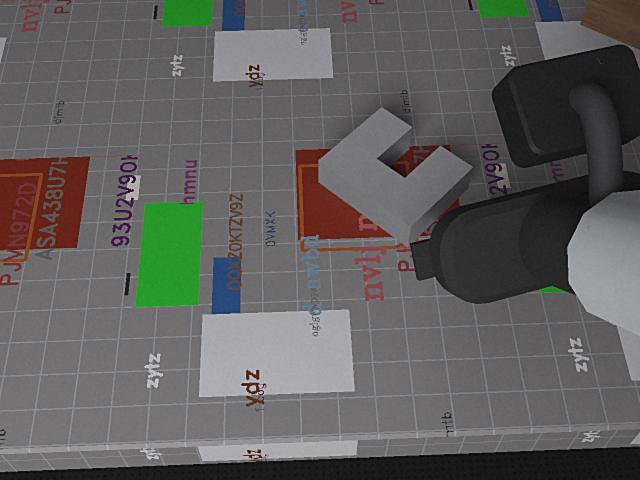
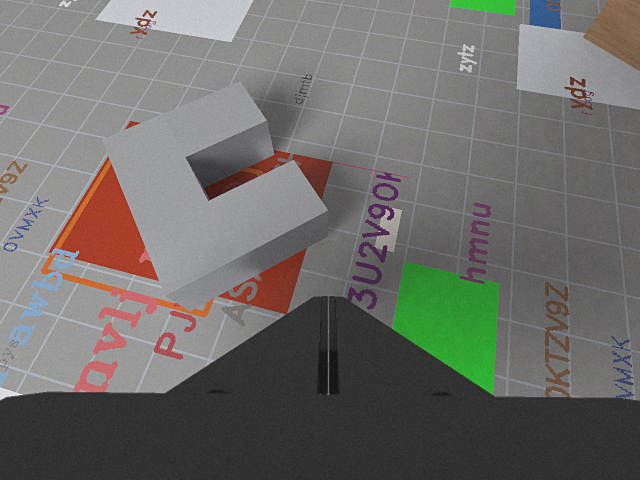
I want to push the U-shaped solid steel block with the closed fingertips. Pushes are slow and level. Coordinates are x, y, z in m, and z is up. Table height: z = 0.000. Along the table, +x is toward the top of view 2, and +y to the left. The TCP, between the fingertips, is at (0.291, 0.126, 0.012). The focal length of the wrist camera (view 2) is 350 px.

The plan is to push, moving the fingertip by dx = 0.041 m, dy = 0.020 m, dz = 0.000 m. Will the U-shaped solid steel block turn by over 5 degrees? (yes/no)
yes

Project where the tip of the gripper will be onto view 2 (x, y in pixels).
(273, 203)

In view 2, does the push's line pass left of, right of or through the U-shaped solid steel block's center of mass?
Right of it

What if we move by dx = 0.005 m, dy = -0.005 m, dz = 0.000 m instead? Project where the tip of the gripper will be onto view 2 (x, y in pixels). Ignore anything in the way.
(344, 298)

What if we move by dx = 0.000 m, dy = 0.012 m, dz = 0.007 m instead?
(289, 308)
